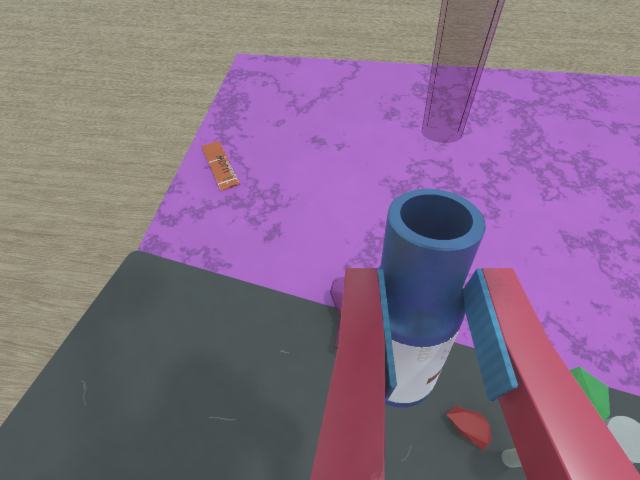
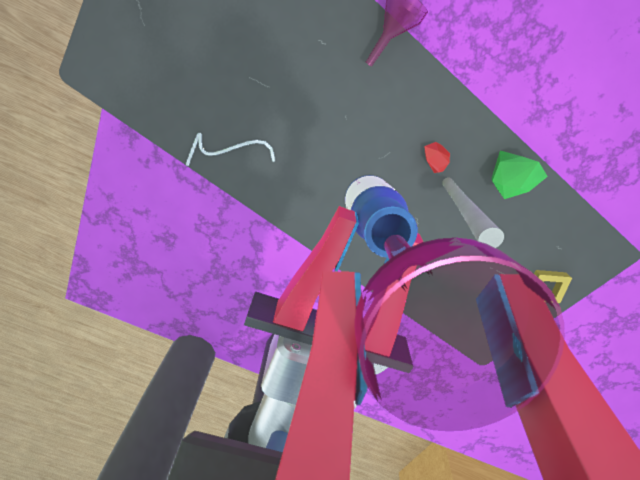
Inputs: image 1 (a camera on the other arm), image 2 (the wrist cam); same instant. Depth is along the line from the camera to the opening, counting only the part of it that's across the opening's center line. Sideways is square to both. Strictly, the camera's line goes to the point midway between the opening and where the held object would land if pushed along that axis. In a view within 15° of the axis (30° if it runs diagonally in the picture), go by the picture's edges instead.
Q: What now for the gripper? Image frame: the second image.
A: Move the held funnel 2.3 mm right. Then push it straight in.
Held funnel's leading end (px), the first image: [441, 133]
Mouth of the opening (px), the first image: [435, 215]
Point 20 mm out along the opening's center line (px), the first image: [457, 130]
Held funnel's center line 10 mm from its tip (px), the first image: [454, 76]
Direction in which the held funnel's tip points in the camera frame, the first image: [0.02, 0.72, 0.70]
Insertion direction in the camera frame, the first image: [0.02, 0.72, 0.69]
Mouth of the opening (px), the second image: [391, 233]
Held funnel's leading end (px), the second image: [395, 245]
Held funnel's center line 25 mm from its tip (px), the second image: [413, 274]
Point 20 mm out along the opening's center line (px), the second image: [402, 249]
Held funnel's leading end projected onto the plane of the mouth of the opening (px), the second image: [385, 229]
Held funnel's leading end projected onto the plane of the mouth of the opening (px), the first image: [423, 214]
